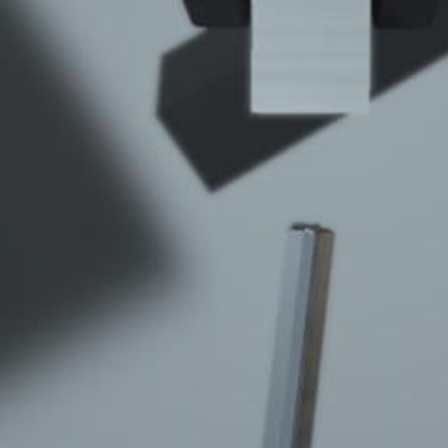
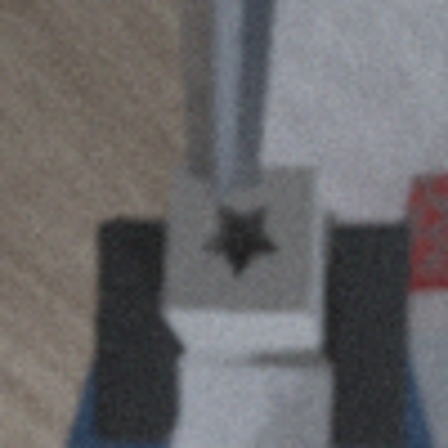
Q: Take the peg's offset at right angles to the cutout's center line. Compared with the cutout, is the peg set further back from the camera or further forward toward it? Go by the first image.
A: Further back
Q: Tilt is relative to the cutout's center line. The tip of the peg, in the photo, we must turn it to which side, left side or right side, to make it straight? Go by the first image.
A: left
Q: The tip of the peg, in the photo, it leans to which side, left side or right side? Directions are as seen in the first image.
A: right
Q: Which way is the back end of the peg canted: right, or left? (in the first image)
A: It's canted left.
